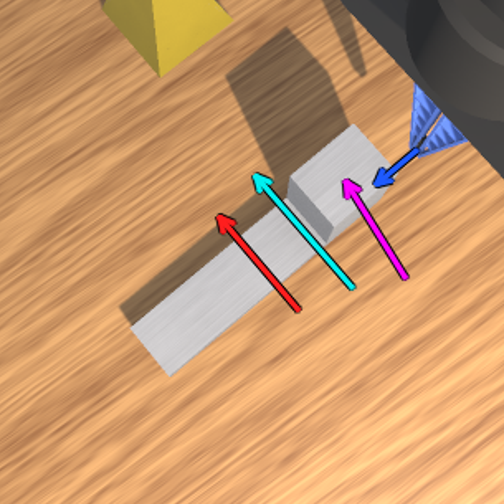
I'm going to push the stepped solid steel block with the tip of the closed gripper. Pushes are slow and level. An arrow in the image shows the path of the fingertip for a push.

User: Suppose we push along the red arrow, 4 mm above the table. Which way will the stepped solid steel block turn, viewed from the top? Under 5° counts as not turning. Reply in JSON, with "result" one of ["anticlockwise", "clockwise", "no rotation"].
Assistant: {"result": "clockwise"}
